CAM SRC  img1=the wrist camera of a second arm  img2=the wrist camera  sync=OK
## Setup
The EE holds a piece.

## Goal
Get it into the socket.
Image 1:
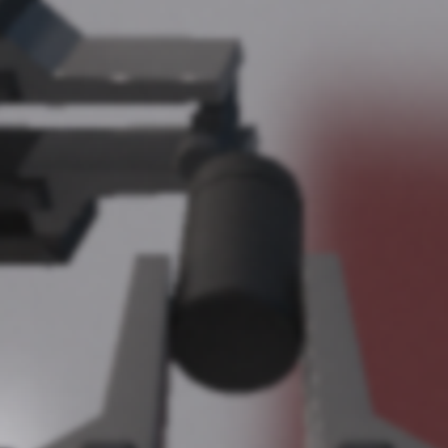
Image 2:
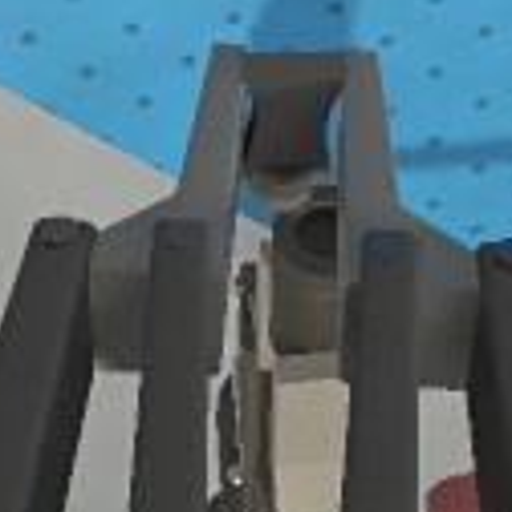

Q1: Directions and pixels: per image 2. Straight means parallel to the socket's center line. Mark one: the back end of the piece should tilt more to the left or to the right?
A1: left
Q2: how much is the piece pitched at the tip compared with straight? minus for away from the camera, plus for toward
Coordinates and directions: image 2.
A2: +7.0°
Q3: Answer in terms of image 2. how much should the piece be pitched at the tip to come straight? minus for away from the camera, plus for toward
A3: -7.0°
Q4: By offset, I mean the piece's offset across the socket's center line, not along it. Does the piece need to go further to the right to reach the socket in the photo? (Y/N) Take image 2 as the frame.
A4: Y
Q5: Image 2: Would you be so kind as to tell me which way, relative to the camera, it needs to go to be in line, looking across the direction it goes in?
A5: Away from the camera
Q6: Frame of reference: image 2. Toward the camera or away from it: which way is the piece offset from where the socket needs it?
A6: Toward
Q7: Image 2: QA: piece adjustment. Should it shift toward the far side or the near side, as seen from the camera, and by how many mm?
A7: Far side, 11.2 mm
